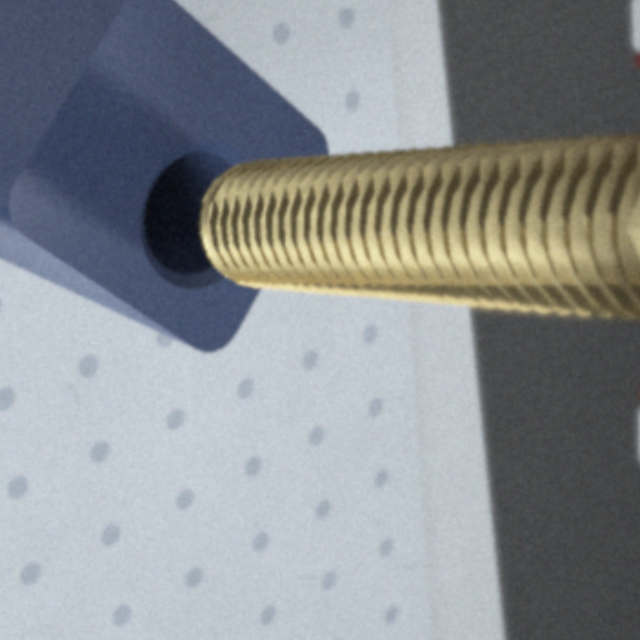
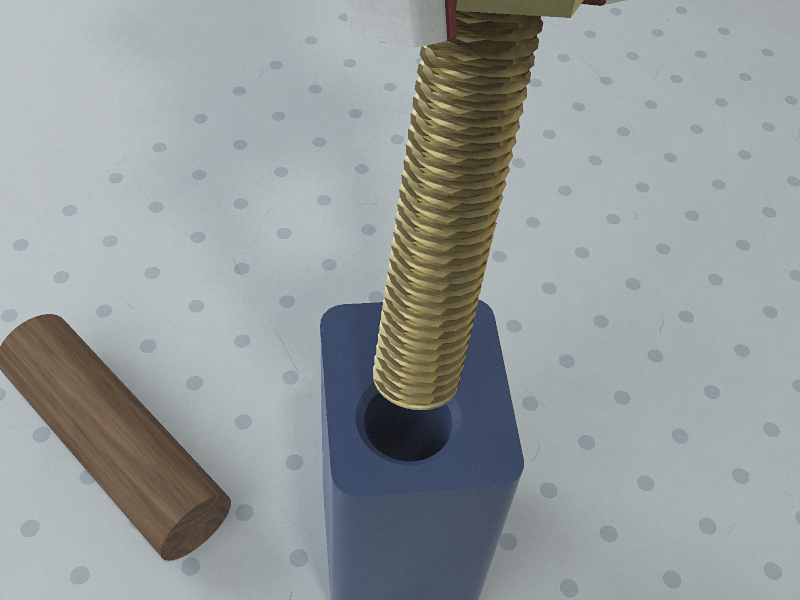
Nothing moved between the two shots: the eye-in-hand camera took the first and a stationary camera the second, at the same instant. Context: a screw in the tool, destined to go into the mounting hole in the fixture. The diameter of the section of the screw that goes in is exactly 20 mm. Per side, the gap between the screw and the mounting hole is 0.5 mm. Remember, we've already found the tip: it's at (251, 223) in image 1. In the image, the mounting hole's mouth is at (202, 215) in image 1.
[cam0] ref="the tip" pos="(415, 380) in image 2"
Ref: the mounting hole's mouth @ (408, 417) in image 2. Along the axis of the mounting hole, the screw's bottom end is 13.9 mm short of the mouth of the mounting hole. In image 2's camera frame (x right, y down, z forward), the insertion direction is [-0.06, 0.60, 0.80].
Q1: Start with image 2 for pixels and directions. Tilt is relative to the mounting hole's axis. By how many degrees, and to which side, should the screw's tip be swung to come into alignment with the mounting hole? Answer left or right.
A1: 3 degrees, right
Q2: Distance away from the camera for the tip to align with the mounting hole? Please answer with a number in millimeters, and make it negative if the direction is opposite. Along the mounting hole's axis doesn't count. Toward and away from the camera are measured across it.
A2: -2
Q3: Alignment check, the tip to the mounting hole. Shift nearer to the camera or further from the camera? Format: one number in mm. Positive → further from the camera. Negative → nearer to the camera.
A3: -2
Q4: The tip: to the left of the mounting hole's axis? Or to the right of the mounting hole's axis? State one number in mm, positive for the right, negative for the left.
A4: 0
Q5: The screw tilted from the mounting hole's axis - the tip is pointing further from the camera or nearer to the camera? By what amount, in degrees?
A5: 14° nearer
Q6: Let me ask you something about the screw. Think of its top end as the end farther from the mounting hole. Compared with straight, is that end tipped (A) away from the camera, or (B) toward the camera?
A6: A
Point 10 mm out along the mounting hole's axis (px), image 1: (239, 227)
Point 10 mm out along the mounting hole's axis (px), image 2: (411, 395)
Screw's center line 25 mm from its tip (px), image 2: (431, 295)
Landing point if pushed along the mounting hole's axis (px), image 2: (411, 411)
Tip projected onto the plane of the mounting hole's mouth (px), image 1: (199, 206)
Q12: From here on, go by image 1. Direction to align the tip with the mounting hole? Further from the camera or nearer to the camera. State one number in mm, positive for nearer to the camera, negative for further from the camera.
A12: -1
